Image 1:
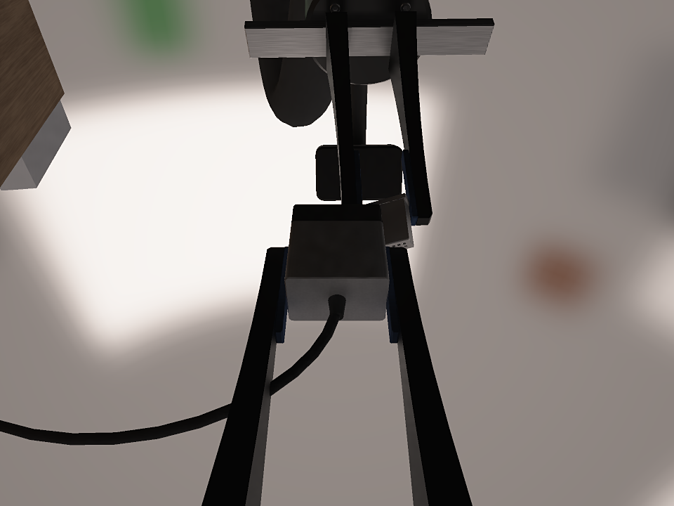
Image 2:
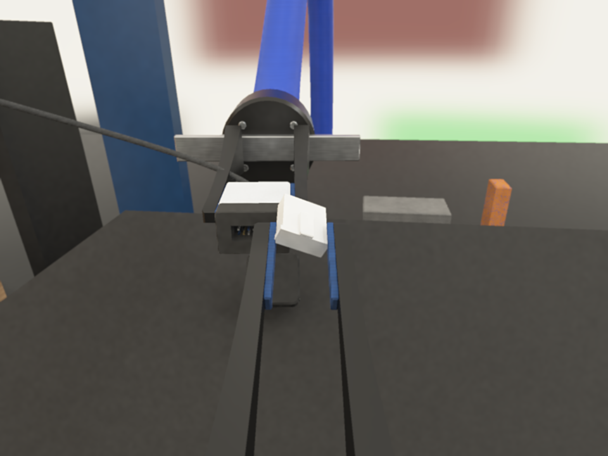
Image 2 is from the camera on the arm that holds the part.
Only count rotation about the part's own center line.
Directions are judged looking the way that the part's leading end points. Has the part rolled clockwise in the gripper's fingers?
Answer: Yes
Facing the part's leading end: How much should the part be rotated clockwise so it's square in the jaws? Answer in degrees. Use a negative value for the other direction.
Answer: 24
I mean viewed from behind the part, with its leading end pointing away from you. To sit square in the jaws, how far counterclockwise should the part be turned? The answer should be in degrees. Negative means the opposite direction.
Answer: 24
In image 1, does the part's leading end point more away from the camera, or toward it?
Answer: Toward
